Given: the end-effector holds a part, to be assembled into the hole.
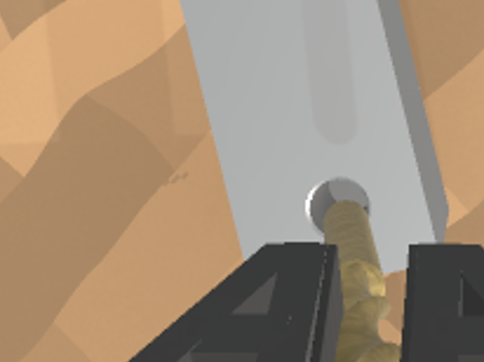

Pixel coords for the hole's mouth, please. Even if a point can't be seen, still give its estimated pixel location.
(338, 208)

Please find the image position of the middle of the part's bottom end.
(345, 221)

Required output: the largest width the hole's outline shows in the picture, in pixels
59 px

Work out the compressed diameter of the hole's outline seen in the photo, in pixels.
58 px

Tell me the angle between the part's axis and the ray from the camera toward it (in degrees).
11°

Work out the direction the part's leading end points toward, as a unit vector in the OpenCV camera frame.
[-0.14, 0.00, 0.99]

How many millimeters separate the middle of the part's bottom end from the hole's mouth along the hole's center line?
Hard to tell when looking along the axis: about 0 to 17 mm. A look from the side would settle it.

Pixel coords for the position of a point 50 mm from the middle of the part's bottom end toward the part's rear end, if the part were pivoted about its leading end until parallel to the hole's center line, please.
(269, 356)

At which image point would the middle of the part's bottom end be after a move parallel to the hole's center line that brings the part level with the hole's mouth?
(353, 209)

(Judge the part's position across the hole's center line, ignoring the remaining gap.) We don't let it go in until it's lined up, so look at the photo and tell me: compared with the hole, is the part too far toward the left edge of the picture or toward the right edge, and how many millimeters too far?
Toward the right edge, 1.9 mm

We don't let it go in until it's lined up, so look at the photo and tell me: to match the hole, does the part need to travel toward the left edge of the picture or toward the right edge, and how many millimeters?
Toward the left edge, 1.9 mm

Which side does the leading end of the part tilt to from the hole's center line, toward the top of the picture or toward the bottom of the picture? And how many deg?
Down, 1°

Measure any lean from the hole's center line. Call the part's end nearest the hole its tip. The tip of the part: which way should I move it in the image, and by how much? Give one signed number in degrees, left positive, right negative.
-9°

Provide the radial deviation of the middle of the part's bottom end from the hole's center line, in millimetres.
1.9 mm

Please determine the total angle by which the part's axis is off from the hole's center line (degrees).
9°
